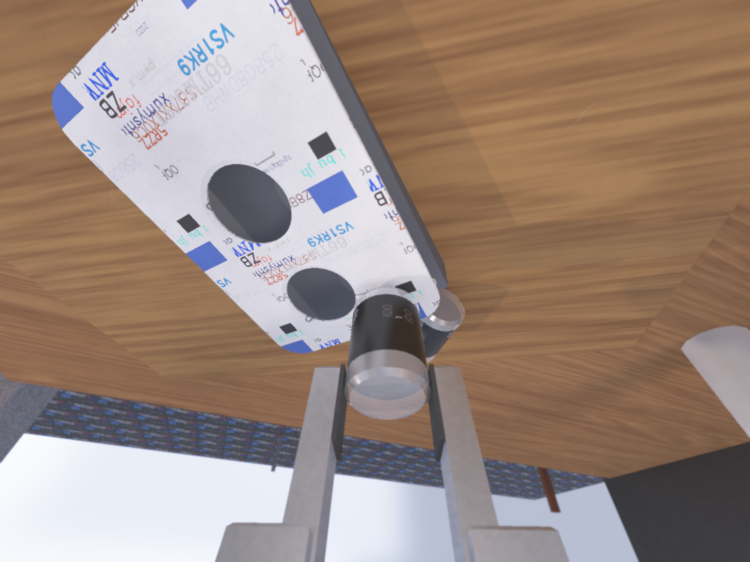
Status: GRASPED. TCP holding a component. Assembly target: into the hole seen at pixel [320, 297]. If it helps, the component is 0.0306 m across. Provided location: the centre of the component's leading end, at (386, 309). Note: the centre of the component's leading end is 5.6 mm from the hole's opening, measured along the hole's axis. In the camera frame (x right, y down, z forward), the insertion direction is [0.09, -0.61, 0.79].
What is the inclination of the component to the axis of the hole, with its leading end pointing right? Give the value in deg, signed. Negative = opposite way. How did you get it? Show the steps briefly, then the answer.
Leading end at (386, 309)
30 mm back along its center line: (386, 360)
If it were straight, that would be at (381, 361)
The difference has a component of 5.0 px right
At about 2.52 px/mm, that's 5.0 / 2.52 = 2.0 mm
Its rear end leans asin(2.0 / 30) = 4° that way, so its leading end points left
Final answer: -4
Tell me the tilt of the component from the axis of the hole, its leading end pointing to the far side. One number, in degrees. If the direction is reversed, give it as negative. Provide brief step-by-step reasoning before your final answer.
Leading end at (386, 309)
30 mm back along its center line: (386, 360)
If it were straight, that would be at (381, 361)
The difference has a component of 1.7 px to the near side
At about 1.62 px/mm, that's 1.7 / 1.62 = 1.0 mm
Its rear end leans asin(1.0 / 30) = 2° that way, so its leading end points to the far side
Final answer: 2
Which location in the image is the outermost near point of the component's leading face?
(392, 288)
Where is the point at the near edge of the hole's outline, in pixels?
(324, 270)
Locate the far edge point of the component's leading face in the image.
(380, 329)
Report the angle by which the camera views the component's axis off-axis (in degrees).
42
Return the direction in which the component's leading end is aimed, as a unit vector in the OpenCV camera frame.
[0.02, -0.60, 0.80]
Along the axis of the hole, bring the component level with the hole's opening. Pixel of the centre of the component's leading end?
(386, 301)
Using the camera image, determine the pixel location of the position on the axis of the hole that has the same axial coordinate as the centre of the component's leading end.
(317, 305)
